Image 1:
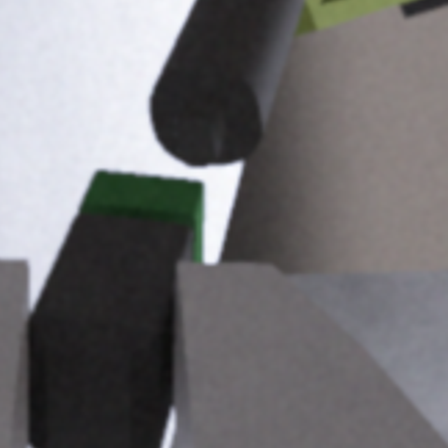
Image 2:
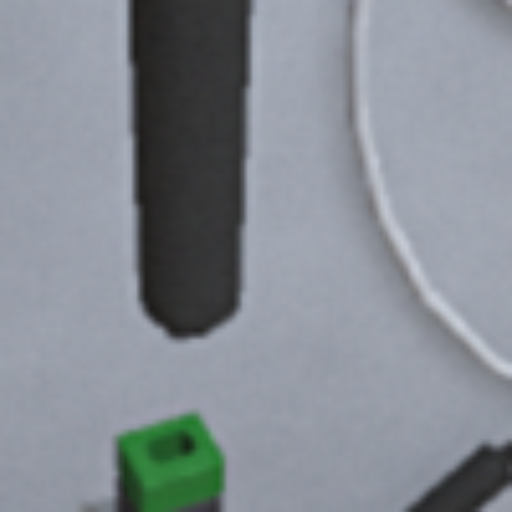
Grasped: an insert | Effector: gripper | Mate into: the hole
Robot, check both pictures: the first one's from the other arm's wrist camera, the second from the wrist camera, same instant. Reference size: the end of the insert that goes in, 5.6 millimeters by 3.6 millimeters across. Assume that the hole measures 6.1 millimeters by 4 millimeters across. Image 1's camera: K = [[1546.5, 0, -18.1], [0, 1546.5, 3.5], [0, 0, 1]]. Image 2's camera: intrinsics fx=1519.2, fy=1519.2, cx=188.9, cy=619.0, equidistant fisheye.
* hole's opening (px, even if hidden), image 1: (148, 233)
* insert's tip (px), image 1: (194, 143)
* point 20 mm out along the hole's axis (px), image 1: (185, 128)
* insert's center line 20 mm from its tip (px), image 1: (230, 52)
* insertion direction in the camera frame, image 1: [-0.26, 0.34, -0.90]
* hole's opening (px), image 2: (170, 446)
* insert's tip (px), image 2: (189, 327)
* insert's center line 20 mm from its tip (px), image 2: (189, 192)
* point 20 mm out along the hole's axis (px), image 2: (174, 326)
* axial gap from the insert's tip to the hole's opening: 20.1 mm
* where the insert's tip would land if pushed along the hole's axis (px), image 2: (184, 448)
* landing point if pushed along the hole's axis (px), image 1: (159, 250)

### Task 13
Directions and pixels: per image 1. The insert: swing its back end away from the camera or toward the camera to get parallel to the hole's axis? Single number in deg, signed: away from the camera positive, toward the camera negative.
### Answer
3

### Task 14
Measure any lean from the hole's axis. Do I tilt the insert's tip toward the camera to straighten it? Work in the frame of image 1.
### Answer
Yes.

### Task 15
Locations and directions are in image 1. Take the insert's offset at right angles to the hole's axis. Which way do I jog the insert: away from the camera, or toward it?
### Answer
toward

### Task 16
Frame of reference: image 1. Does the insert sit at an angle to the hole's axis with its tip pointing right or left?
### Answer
left

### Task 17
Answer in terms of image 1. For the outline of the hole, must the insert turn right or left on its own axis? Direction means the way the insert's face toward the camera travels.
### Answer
right

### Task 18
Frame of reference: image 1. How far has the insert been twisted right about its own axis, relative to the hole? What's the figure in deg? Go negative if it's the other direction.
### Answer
-10
